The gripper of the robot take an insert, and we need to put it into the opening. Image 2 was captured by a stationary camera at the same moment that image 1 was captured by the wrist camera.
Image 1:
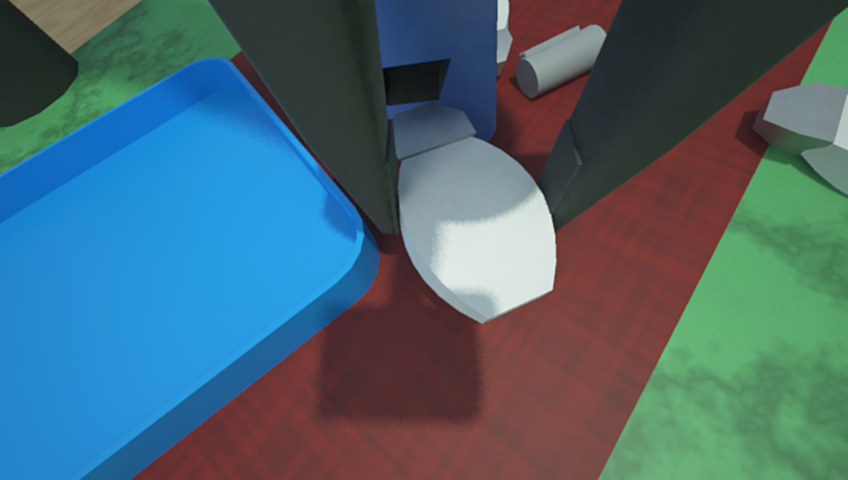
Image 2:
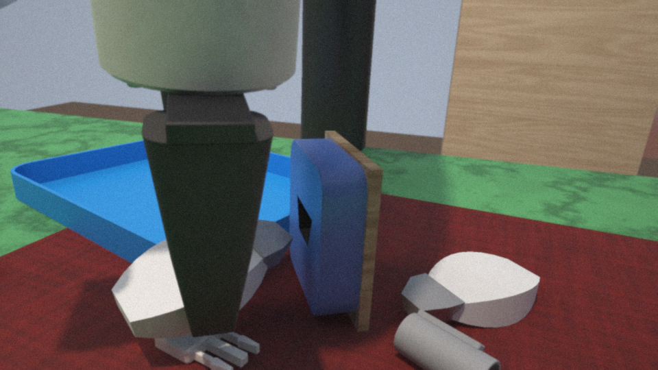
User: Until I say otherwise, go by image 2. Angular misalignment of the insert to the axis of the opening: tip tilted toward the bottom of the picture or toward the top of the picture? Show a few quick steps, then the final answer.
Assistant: Tip at [284, 235]
50 mm back along its center line: [187, 281]
If it were straight, that would be at [175, 243]
The difference has a component of 37.3 px toward the bottom of the picture
At about 2.3 px/mm, that's 37.3 / 2.3 = 16.2 mm
Its rear end leans asin(16.2 / 50) = 19° that way, so its tip points toward the top of the picture
So: up
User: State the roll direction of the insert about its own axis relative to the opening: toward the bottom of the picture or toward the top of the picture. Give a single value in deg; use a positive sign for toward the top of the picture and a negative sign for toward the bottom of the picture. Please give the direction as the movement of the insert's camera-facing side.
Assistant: -11
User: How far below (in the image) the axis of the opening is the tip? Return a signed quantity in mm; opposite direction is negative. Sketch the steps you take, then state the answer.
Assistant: Tip at [284, 235], opening at [303, 222]
Gap along the axis ≈ 9.9 mm
Pushed straight in, it lands at [304, 233]
Its miss has a component of 11.0 px toward the bottom of the picture
Scale that way ≈ 2.05 px/mm
Offset = 11.0 / 2.05 = 5.4 mm
So: 5.4
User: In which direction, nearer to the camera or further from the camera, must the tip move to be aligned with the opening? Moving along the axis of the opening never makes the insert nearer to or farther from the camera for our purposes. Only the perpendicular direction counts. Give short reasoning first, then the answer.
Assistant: Image 2: tip at [284, 235], opening at [303, 222]
Image 1: tip at [414, 115], opening at [408, 85]
Let g be the gap along the axis, d the offset away from image 2's camera, and s the offset downward in image 2
s ≈ 5.4 mm
In image 2 it looks 9.9 mm out along the axis: 0.98 g + 0.21 d = 9.9
In image 1 it looks 2.7 mm across the axis (right is positive): -0.76 d + 0.65 s = 2.7
Solving: g = 9.9 mm, d = 1.1 mm
So: nearer
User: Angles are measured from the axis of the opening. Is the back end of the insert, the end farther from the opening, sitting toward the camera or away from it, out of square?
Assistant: Toward the camera
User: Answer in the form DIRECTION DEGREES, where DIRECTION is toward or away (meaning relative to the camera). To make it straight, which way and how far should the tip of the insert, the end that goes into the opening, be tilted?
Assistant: toward 18
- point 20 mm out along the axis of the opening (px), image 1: [406, 125]
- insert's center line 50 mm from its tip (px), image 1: [475, 230]
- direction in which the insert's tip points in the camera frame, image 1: [-0.40, -0.85, 0.33]
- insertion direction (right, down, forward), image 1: [0.02, -0.89, 0.46]
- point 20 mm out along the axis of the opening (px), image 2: [262, 225]
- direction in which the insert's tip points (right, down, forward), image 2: [0.77, -0.34, 0.54]
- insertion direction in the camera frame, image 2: [0.97, -0.05, 0.26]
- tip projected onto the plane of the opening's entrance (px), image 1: [414, 96]
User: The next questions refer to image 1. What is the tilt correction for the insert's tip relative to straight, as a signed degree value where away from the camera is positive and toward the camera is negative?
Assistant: +4°
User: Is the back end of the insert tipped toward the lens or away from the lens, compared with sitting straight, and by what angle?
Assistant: Away from the lens, 4°
